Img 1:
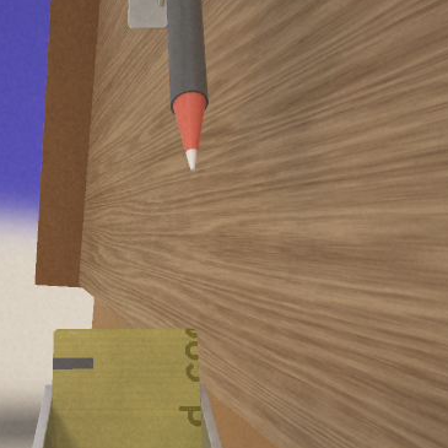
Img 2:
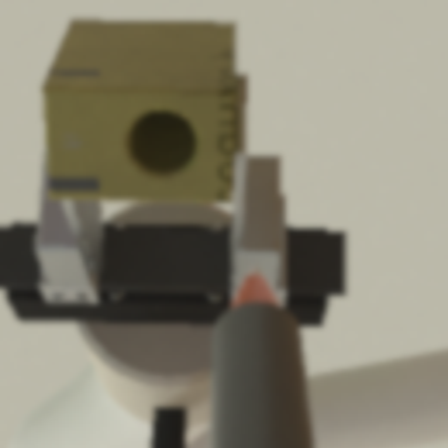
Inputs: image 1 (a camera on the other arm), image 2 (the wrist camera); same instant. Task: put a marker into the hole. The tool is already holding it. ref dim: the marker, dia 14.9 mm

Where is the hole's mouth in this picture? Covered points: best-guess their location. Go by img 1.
[140, 335]
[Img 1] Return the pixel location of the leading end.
[192, 169]
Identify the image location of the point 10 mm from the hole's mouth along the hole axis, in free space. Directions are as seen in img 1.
[139, 307]
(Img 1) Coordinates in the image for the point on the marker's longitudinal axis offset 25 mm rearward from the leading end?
[189, 114]
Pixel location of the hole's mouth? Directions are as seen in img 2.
[162, 143]
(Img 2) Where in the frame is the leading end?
[254, 268]
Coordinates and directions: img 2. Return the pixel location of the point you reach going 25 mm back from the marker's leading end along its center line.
[256, 329]
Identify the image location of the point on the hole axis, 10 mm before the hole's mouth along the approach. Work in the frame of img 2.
[160, 160]
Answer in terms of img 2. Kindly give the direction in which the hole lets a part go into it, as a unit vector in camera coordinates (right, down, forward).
[0.03, -0.50, 0.86]
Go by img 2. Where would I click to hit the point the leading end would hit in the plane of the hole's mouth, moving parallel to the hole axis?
[252, 139]
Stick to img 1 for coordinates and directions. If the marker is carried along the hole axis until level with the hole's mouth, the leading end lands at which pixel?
[200, 335]
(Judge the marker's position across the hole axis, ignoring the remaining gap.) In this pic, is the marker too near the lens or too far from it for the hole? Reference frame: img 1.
Too far
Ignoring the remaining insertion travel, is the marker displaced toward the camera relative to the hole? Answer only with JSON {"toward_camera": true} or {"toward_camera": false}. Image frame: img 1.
{"toward_camera": false}
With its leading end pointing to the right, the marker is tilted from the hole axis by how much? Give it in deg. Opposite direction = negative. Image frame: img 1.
0
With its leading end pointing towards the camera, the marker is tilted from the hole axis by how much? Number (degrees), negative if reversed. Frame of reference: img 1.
4
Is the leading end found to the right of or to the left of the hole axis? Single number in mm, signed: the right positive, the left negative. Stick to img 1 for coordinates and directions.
20.6
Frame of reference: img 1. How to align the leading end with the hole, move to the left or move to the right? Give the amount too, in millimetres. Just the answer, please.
20.6 mm left
